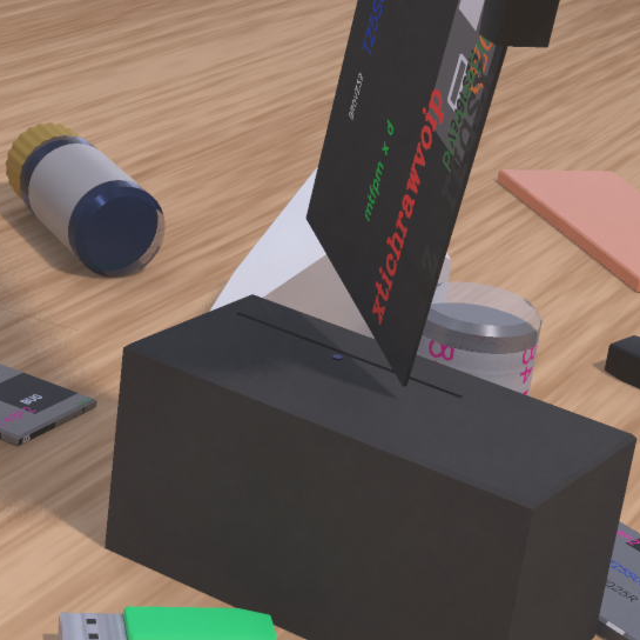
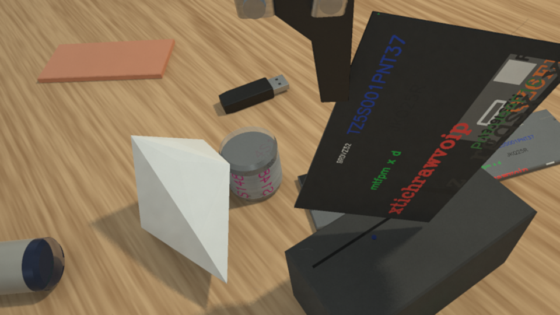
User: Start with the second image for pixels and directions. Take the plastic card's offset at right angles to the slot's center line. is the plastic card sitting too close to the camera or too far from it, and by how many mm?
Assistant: too far from the camera, 0.8 mm

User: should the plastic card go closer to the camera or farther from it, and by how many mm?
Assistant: closer to the camera, 0.8 mm

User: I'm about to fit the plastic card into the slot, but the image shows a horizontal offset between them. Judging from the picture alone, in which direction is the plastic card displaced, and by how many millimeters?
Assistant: Left, 2.8 mm.

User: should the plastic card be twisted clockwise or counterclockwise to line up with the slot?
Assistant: counterclockwise

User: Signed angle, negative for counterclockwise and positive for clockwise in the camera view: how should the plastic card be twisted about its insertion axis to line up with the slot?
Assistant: -33°

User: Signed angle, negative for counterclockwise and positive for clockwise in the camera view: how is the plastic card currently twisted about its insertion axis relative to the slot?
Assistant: 33°

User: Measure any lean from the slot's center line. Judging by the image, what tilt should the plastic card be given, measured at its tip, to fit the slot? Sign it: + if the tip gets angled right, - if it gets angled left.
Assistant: 16°

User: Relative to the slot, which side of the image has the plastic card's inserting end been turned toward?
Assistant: Left
